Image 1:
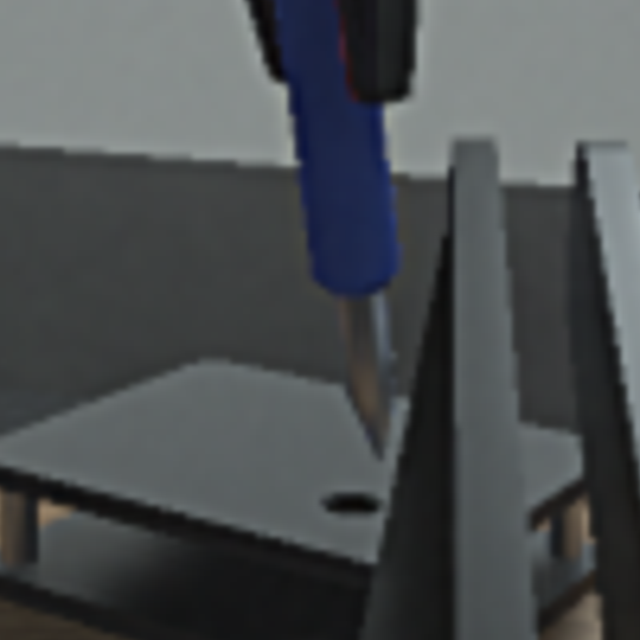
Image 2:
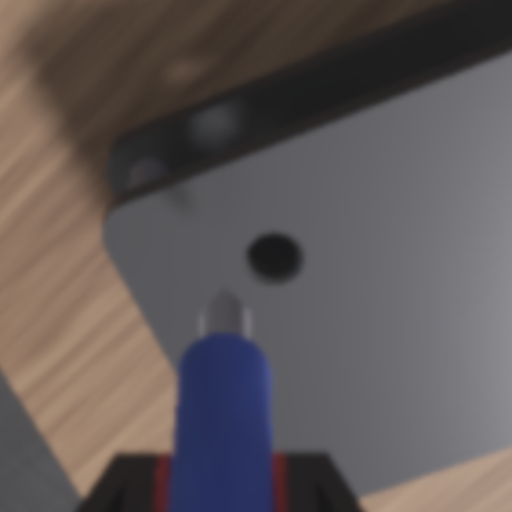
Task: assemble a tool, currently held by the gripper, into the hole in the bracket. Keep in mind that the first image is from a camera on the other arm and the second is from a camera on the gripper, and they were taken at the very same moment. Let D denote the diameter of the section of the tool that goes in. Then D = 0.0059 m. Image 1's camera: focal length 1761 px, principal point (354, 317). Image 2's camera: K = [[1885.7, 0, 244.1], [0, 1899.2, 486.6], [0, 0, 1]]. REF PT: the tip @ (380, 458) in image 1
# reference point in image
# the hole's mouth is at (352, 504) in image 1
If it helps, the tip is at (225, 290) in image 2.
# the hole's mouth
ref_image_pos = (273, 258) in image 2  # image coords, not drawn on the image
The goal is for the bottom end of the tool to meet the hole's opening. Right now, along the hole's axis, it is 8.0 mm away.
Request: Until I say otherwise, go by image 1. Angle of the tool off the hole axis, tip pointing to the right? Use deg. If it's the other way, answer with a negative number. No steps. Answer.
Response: 8
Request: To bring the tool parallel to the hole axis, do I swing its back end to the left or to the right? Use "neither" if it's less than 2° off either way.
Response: Right
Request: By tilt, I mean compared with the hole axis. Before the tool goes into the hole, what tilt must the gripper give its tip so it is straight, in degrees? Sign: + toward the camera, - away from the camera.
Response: +7°
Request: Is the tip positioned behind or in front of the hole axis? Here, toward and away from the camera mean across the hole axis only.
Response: In front
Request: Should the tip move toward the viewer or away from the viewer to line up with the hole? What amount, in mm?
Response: 5.2 mm away
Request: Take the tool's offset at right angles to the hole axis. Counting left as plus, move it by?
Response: 3.2 mm
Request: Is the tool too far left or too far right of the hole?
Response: right
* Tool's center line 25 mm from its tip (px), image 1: (355, 263)
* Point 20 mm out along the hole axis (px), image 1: (357, 348)
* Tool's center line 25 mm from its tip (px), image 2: (223, 378)
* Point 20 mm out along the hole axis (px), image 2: (278, 351)
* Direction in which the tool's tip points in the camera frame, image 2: [0.00, -0.48, 0.88]
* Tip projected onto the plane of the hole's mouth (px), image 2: (225, 255)
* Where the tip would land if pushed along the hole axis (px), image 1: (377, 520)
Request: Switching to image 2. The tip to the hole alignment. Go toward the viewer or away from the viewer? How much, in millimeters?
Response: 0.8 mm away
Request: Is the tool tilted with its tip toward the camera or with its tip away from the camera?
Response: It's tilted 11° with its tip away from the camera.
